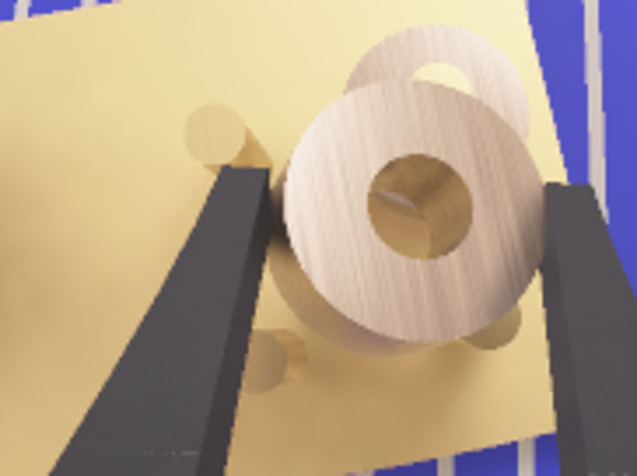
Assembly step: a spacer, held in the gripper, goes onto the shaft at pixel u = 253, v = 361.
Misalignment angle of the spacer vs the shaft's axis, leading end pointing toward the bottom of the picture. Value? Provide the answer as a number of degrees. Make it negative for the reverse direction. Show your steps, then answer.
Leading end at (384, 237)
20 mm back along its center line: (418, 208)
If it were straight, that would be at (381, 226)
The difference has a component of 18.4 px toward the top of the picture
At about 6.71 px/mm, that's 18.4 / 6.71 = 2.7 mm
Its rear end leans asin(2.7 / 20) = 8° that way, so its leading end points toward the bottom of the picture
Final answer: 8
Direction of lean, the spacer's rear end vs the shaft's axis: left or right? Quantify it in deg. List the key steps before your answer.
Leading end at (384, 237)
20 mm back along its center line: (418, 208)
If it were straight, that would be at (381, 226)
The difference has a component of 36.0 px right
At about 6.84 px/mm, that's 36.0 / 6.84 = 5.3 mm
Its rear end leans asin(5.3 / 20) = 15° that way, so its leading end points left
Final answer: 15° right
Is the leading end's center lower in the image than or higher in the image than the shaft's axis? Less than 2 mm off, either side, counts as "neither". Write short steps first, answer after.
Leading end at (384, 237), shaft at (253, 361)
Gap along the axis ≈ 19.6 mm
Pushed straight on, it lands at (385, 246)
Its miss has a component of 119.9 px toward the top of the picture
Scale that way ≈ 5.37 px/mm
Offset = 119.9 / 5.37 = 22.3 mm
Final answer: Higher
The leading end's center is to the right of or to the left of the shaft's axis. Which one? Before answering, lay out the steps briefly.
Leading end at (384, 237), shaft at (253, 361)
Gap along the axis ≈ 19.6 mm
Pushed straight on, it lands at (385, 246)
Its miss has a component of 129.7 px right
Scale that way ≈ 5.47 px/mm
Offset = 129.7 / 5.47 = 23.7 mm
Final answer: Right
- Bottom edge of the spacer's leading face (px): (387, 357)
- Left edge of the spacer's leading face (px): (263, 226)
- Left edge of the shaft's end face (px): (221, 359)
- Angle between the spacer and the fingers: 56°
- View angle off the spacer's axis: 19°
